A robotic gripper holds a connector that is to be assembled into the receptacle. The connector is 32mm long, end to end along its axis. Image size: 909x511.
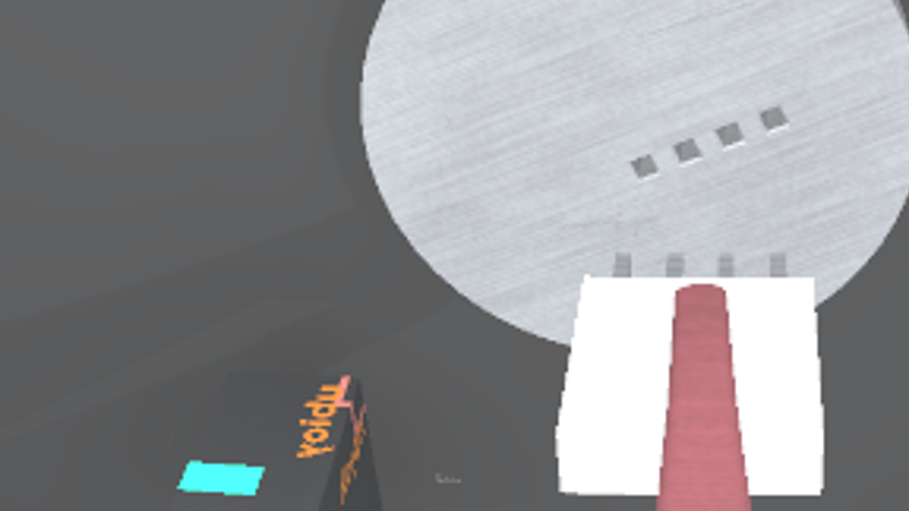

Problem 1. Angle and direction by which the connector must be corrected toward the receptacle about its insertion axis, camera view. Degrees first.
23° counterclockwise
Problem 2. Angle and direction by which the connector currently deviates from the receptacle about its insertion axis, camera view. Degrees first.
23° clockwise
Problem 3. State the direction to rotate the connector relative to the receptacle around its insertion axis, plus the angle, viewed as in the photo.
counterclockwise, 23°
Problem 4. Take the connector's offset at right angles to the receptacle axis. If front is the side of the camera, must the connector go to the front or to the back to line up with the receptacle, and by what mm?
To the front, 3.0 mm.
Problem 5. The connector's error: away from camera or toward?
Away from the camera.
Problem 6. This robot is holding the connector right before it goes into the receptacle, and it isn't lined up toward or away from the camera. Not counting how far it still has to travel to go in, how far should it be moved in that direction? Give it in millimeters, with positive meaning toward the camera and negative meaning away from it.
+3.0 mm
